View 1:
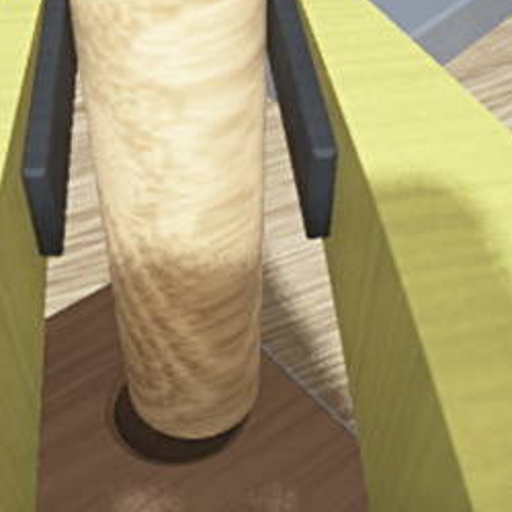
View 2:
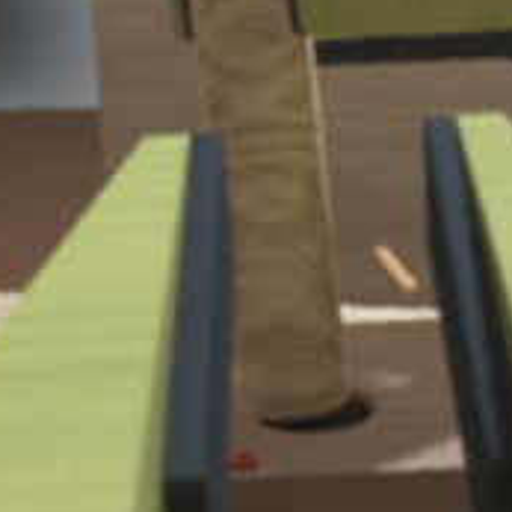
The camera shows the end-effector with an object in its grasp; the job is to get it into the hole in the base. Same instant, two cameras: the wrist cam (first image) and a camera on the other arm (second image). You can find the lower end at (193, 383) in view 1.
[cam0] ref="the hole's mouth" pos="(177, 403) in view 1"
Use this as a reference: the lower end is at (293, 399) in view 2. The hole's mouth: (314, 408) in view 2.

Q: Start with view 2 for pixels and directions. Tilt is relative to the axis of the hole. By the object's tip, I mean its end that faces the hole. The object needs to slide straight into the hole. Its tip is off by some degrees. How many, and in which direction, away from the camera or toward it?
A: 1.8 degrees, toward the camera.

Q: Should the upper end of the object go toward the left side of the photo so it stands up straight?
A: No

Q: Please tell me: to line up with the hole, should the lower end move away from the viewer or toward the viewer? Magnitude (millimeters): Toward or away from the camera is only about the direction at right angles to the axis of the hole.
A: away, 0.4 mm

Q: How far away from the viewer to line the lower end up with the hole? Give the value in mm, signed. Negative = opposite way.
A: 0.4

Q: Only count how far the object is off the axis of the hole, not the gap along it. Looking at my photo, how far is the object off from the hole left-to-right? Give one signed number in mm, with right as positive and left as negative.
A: -3.8 mm

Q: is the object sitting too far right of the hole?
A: no
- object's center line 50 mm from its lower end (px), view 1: (179, 171)
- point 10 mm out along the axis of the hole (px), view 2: (311, 357)
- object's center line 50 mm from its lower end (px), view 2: (263, 135)
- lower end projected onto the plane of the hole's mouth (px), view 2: (293, 410)
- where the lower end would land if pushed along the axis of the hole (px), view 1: (194, 390)

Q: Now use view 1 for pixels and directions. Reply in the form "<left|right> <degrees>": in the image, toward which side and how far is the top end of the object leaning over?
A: right 3.5
